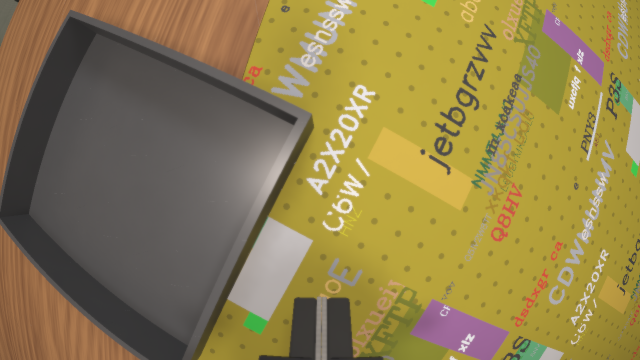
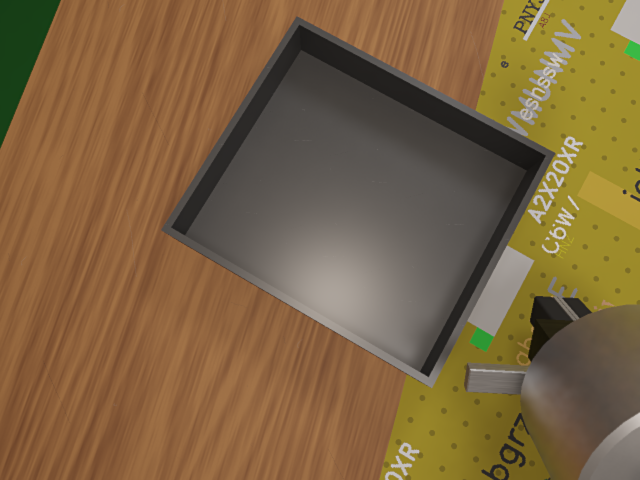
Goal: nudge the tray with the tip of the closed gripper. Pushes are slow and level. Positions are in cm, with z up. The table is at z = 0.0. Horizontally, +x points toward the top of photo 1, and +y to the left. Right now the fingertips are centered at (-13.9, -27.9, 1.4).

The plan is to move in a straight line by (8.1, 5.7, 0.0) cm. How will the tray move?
It slides, and turns counterclockwise by about 20° (seen from above).

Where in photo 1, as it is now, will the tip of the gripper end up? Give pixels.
(202, 135)

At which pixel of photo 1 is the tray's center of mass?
(117, 180)

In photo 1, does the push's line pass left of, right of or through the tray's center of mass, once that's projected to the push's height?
Right of it

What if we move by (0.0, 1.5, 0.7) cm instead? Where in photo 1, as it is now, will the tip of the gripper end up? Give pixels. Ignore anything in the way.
(289, 312)
